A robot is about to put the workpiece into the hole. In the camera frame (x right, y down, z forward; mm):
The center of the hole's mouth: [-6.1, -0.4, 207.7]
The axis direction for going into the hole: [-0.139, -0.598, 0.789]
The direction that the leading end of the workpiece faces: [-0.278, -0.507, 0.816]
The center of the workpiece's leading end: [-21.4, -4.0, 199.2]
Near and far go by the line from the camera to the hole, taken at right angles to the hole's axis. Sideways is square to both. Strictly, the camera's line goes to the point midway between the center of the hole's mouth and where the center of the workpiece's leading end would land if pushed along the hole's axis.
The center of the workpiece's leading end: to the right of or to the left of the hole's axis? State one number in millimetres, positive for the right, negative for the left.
-15

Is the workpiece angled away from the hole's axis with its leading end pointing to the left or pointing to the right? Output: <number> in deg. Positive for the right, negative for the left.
-9

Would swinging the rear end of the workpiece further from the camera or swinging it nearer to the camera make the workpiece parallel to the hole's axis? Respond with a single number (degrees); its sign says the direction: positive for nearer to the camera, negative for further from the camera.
-4

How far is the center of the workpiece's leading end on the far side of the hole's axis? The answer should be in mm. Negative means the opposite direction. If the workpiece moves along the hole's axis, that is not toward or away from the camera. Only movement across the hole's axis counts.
-9
